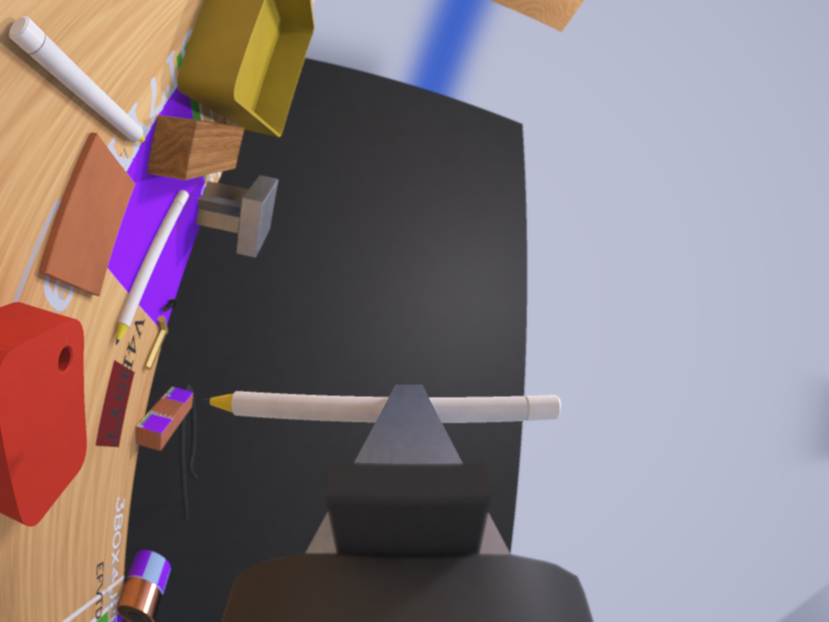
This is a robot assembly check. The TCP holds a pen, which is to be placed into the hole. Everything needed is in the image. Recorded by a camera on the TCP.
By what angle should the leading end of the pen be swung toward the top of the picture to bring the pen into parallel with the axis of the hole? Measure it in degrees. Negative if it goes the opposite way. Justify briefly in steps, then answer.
Leading end at [203, 400]
50 mm back along its center line: [335, 408]
If it were straight, that would be at [335, 428]
The difference has a component of 18.4 px toward the top of the picture
At about 2.8 px/mm, that's 18.4 / 2.8 = 6.6 mm
Its tail end leans asin(6.6 / 50) = 8° that way, so its leading end points toward the bottom of the picture
=> 8
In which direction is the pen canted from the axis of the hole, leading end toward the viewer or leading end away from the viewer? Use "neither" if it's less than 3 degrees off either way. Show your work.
If it were straight, the pen would be seen about 78° from end-on
It's seen about 62° from end-on
Its tail end leans 78 - 62 = 16° toward the viewer, so its leading end points away from the viewer
=> Away
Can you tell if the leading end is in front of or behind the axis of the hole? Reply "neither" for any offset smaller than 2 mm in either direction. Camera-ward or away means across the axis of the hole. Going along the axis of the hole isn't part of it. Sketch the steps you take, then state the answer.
Leading end at [203, 400], hole at [65, 359]
Gap along the axis ≈ 57.2 mm
Pushed straight in, it lands at [73, 364]
Its miss has a component of 8.5 px away from the viewer
Scale that way ≈ 1.22 px/mm
Offset = 8.5 / 1.22 = 7.0 mm
=> Behind
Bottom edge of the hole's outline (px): [63, 372]
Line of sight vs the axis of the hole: 59 degrees
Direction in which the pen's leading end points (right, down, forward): [-1.00, -0.01, -0.01]
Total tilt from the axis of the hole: 18 degrees
